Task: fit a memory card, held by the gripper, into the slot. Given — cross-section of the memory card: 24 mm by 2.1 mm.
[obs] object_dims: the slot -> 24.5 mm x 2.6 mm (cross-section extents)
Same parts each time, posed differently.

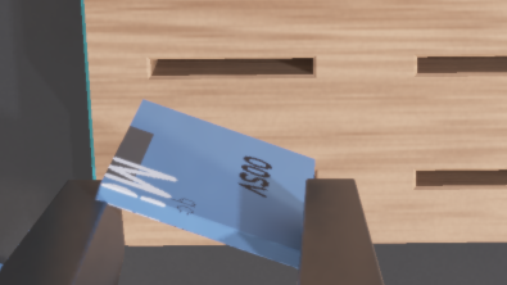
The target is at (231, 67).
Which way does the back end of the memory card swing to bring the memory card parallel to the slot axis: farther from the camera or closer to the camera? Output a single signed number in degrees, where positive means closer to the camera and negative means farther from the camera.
0

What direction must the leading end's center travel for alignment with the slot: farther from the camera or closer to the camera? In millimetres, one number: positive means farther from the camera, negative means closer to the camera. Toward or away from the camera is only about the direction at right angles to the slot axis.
-1.5

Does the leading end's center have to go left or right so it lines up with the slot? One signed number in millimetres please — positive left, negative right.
1.6

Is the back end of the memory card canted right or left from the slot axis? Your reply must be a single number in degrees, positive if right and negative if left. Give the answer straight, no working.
-1

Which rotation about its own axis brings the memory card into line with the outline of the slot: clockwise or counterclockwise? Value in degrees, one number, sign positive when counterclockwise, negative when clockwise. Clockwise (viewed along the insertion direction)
21

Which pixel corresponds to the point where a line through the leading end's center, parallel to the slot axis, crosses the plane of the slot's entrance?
(240, 79)

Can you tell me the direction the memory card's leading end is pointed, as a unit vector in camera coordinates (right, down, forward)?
[0.01, -0.30, 0.95]

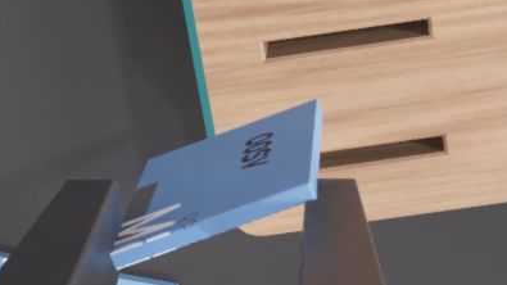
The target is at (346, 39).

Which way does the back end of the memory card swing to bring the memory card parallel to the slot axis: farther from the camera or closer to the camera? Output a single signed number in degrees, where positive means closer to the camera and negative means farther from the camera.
0

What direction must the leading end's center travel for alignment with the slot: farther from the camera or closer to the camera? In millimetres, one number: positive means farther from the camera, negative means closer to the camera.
-8.4

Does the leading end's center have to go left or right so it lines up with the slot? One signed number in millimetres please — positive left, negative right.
-14.5

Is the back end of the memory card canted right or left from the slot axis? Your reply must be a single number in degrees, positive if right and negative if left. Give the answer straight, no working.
-1

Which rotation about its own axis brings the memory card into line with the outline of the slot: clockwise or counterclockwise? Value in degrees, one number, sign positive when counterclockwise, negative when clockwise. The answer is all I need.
-13

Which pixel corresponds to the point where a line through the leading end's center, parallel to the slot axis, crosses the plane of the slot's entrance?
(244, 87)

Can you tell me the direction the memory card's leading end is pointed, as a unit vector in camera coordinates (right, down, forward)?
[0.01, -0.30, 0.95]

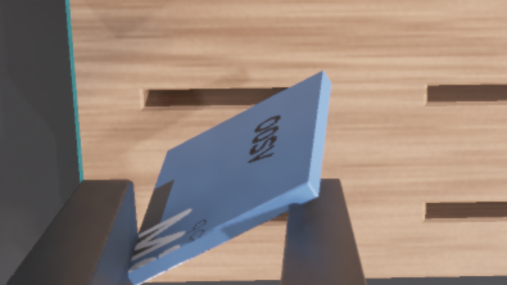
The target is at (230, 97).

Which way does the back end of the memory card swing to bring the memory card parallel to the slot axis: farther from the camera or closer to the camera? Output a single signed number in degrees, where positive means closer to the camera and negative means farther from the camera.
4

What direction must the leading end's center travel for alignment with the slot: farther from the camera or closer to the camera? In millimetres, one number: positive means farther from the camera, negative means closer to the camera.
2.7

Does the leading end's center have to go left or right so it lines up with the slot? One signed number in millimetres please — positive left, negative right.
2.8

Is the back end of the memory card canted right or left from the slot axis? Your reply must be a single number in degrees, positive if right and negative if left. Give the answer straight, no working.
-3

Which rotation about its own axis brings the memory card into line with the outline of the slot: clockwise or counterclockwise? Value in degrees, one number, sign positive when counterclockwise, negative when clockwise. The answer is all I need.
-29

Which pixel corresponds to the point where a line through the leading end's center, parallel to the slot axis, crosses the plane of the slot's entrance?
(252, 82)

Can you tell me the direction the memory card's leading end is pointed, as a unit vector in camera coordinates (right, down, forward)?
[0.04, -0.41, 0.91]

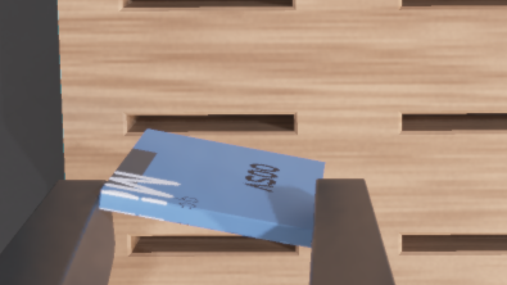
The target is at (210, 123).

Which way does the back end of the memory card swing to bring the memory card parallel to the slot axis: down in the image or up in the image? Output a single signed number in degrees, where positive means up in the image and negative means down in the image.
2

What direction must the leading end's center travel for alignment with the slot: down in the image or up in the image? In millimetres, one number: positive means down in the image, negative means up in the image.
-0.6

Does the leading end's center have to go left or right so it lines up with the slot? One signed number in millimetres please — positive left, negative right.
5.2

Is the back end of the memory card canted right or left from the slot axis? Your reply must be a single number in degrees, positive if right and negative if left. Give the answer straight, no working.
-1

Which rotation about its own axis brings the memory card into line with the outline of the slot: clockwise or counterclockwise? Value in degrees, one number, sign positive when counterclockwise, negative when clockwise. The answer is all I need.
11

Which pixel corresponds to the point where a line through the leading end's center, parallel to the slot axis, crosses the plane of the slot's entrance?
(245, 127)

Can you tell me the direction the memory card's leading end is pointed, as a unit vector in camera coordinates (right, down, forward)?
[0.02, -0.21, 0.98]

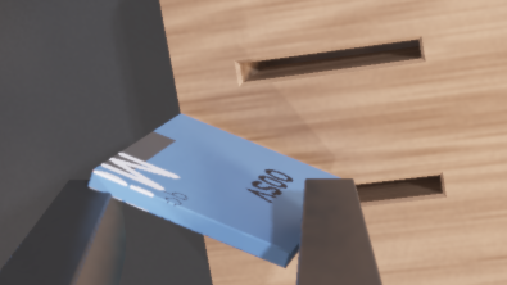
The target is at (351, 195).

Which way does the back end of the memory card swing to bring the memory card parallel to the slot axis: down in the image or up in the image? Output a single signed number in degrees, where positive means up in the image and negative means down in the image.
0

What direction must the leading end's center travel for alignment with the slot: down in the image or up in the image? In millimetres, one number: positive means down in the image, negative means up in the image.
5.7

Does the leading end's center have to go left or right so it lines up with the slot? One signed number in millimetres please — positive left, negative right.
-11.6

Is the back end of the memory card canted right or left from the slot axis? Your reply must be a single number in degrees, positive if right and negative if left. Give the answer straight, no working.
0

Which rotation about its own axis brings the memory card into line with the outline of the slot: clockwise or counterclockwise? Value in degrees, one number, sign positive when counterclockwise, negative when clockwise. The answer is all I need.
29

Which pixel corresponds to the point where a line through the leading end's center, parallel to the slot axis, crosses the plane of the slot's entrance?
(266, 149)

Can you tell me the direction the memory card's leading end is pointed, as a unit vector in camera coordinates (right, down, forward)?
[0.19, -0.20, 0.96]

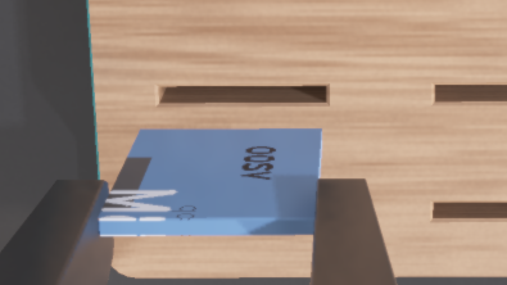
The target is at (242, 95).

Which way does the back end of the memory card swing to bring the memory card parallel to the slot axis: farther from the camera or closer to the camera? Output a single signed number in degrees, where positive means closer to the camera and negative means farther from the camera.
0

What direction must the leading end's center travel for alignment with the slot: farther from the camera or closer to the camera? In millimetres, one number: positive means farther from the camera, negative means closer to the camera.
0.0

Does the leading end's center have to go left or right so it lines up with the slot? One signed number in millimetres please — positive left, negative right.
0.0

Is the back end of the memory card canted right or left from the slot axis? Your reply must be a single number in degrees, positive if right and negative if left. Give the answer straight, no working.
0

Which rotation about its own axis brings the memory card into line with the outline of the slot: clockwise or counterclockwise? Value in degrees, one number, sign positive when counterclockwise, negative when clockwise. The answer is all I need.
0

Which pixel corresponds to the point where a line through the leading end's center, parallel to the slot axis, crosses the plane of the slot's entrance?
(242, 95)

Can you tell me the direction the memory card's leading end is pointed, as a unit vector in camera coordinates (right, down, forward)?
[0.01, -0.30, 0.95]
